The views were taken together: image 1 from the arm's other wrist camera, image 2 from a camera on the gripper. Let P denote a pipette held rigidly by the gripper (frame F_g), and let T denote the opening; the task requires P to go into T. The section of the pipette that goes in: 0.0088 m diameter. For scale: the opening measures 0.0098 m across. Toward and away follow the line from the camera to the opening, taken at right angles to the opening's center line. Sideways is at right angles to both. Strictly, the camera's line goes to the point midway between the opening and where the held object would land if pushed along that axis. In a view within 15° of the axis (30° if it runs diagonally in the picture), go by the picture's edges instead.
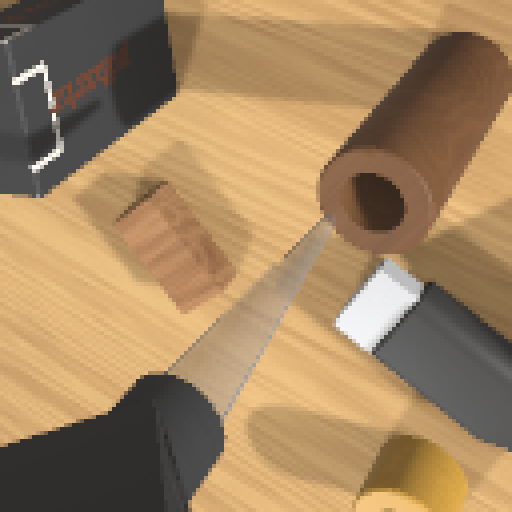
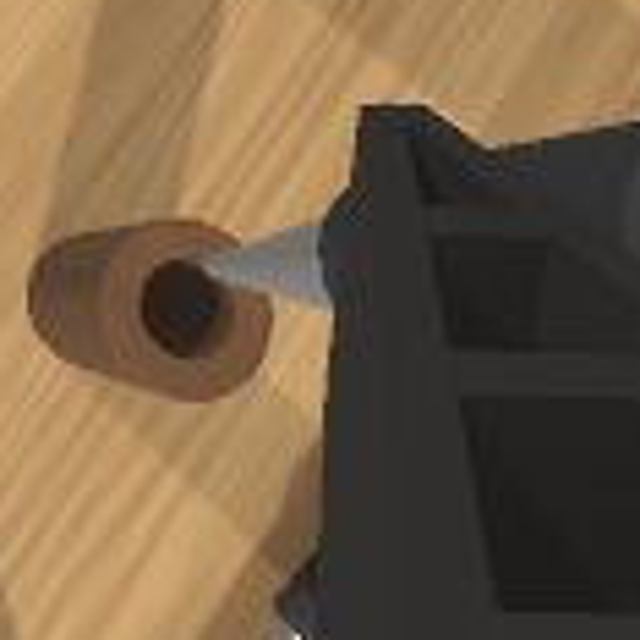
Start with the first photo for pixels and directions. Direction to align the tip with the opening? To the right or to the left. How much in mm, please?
3.4 mm right

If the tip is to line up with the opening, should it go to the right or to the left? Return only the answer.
right

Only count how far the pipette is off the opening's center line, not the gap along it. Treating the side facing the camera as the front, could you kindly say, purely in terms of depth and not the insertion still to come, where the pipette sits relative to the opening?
Behind it

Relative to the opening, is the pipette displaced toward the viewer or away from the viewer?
Away from the viewer

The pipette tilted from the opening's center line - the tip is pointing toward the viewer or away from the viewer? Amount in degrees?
0°

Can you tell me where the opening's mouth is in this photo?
(373, 202)

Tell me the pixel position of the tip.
(330, 219)

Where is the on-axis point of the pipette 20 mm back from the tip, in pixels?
(277, 288)

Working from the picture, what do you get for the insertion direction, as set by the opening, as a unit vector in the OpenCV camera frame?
[0.54, -0.33, 0.78]

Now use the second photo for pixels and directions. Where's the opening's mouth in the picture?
(187, 308)

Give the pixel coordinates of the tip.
(211, 266)

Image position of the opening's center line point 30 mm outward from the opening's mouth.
(278, 317)

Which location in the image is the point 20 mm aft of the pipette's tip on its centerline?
(274, 265)

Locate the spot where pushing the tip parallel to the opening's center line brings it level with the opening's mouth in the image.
(194, 267)

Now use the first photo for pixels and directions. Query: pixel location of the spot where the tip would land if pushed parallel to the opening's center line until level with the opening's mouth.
(346, 199)
